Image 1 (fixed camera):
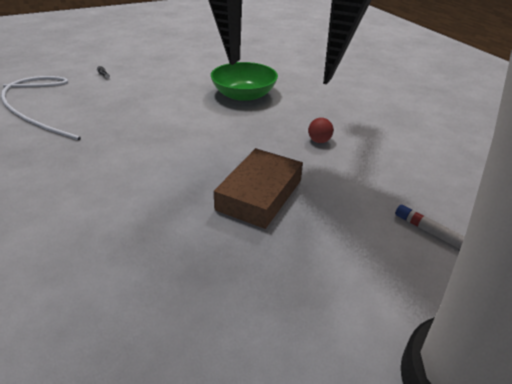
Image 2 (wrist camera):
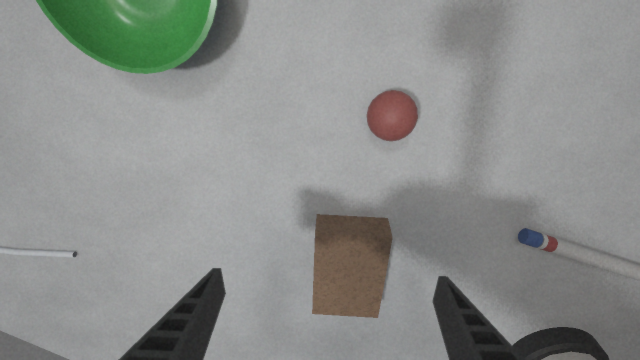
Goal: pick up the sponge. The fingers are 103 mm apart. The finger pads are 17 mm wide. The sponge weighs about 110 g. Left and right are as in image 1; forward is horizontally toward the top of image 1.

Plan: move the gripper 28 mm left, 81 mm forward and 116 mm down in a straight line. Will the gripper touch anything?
Yes
